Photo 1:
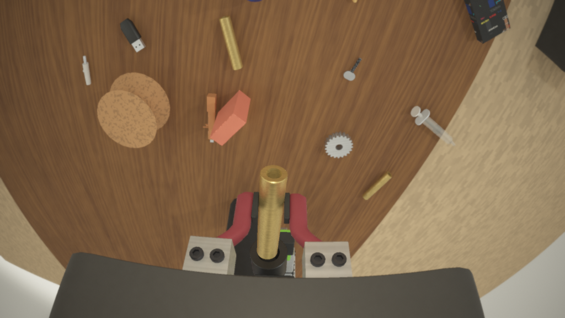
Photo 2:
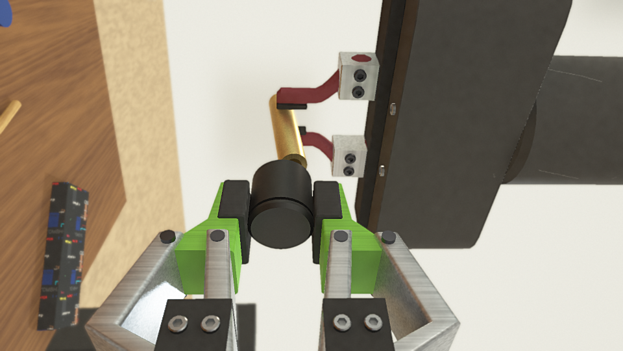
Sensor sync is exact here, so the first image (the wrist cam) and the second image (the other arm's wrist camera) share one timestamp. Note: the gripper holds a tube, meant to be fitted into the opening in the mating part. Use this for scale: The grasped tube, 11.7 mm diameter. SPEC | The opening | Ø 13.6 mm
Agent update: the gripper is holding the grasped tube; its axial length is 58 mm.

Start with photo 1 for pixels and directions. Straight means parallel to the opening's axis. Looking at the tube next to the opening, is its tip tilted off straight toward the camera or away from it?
Its tip is tilted off toward the camera.
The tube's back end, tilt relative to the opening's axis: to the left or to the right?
Right
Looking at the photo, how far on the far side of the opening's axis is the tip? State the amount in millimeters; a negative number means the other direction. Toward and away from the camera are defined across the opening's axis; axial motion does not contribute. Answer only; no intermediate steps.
-4.3
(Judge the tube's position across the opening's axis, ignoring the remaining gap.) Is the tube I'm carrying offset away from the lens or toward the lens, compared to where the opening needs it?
It's offset toward the lens.
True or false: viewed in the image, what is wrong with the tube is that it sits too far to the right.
False
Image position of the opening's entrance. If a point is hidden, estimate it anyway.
(268, 252)
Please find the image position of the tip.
(267, 250)
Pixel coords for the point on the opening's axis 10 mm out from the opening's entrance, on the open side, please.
(268, 244)
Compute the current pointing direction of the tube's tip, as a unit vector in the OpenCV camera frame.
[-0.09, 0.79, 0.60]
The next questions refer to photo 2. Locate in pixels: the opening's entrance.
(282, 182)
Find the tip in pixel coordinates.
(293, 165)
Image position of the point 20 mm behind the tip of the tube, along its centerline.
(287, 140)
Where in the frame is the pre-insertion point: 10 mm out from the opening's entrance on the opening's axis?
(282, 166)
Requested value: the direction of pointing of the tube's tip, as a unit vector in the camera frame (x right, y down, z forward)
[0.16, 0.58, -0.80]
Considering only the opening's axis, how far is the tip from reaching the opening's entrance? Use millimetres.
10.4 mm
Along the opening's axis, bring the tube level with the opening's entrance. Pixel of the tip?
(293, 182)
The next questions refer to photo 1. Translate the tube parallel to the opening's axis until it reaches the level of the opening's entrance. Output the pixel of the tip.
(267, 258)
